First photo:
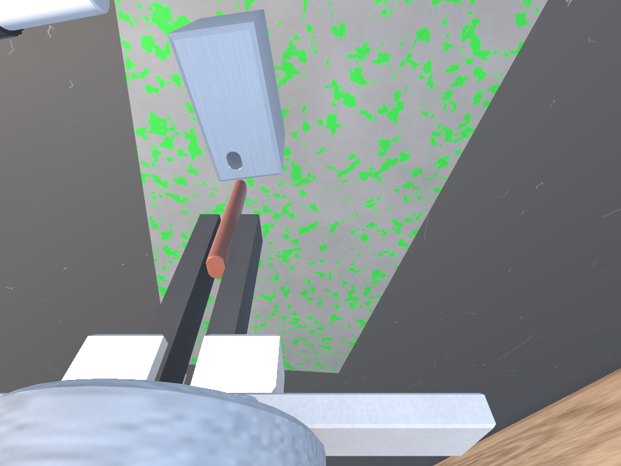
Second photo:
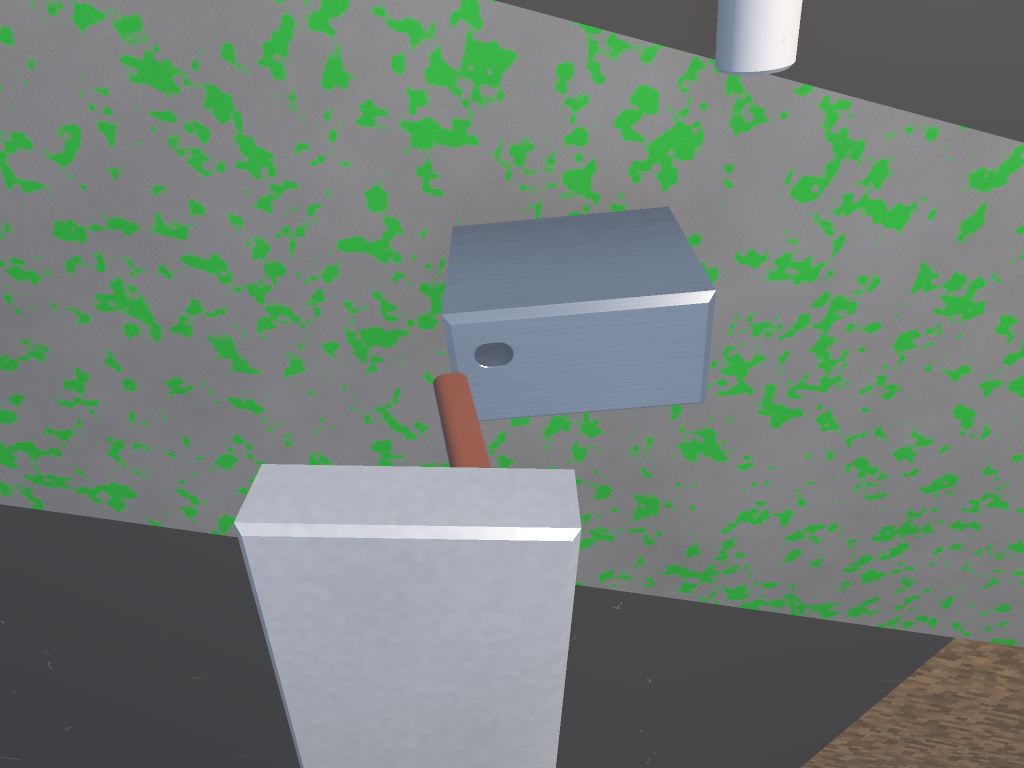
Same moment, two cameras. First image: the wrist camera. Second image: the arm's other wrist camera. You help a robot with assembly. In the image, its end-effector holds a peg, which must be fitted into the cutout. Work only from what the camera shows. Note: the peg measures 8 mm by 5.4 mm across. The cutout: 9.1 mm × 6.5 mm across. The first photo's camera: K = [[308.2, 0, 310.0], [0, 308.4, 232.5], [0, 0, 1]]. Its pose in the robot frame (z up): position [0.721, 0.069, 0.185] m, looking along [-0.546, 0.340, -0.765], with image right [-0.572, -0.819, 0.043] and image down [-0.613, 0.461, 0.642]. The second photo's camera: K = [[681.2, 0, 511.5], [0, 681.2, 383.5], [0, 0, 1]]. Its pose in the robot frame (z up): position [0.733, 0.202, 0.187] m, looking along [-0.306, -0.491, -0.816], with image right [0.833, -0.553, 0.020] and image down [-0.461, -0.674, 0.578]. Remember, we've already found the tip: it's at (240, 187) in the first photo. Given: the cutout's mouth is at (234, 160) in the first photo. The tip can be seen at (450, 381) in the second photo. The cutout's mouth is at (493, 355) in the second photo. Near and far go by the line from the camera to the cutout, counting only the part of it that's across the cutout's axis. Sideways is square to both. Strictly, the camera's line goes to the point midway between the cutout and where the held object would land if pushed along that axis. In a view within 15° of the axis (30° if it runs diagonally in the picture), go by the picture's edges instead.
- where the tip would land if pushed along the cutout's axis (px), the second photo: (452, 363)
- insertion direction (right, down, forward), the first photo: [-0.04, -0.64, 0.77]
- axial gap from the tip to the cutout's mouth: 7 mm

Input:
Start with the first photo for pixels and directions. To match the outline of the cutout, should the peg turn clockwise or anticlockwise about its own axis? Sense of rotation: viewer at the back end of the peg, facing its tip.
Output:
anticlockwise

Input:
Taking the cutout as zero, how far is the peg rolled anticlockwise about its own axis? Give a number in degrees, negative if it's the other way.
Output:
-6
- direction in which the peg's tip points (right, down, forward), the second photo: [-0.21, -0.61, 0.76]
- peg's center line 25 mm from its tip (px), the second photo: (468, 458)

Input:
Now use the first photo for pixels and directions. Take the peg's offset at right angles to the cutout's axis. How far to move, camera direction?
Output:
8 mm toward the camera.

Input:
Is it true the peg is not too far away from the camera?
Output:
No
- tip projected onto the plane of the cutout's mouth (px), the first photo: (242, 179)
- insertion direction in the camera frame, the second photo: [-0.02, -0.58, 0.82]

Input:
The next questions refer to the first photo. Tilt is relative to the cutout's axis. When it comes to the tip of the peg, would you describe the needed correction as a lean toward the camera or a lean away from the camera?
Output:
Toward

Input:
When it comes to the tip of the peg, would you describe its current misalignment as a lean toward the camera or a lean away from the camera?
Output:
Away
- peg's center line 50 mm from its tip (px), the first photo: (224, 241)
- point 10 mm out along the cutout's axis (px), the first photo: (231, 171)
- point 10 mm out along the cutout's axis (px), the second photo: (493, 379)
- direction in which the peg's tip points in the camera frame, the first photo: [-0.09, -0.48, 0.87]

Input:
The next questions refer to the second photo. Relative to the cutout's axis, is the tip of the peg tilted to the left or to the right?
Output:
left
